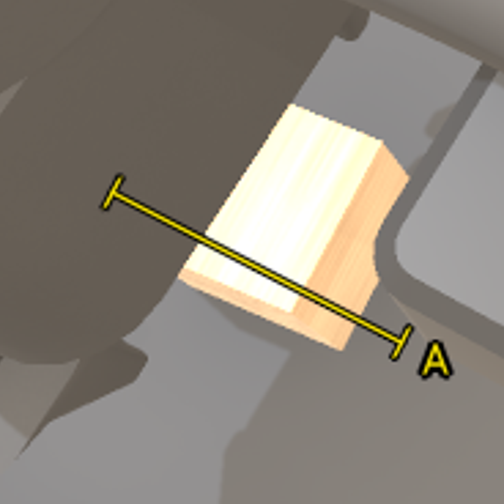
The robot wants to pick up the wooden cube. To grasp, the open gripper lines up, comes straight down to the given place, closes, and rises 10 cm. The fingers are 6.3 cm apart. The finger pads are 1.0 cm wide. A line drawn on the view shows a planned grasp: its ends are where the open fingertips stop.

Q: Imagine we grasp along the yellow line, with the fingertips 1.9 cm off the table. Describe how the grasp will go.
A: It's held firmly, and lifts cleanly.
